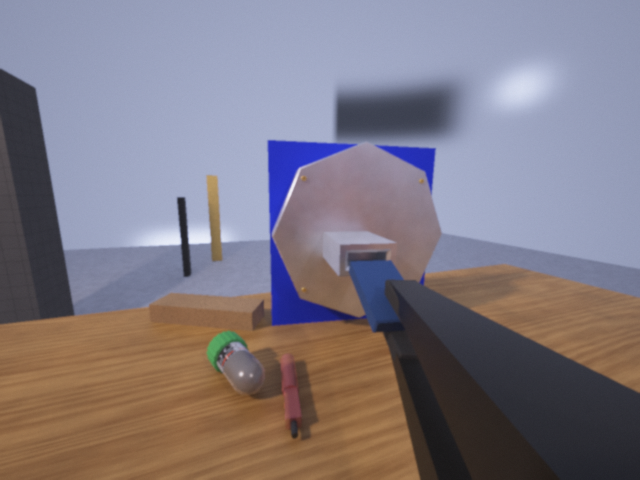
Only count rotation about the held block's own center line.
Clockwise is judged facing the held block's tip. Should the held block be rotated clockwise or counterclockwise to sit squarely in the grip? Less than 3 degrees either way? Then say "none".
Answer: none
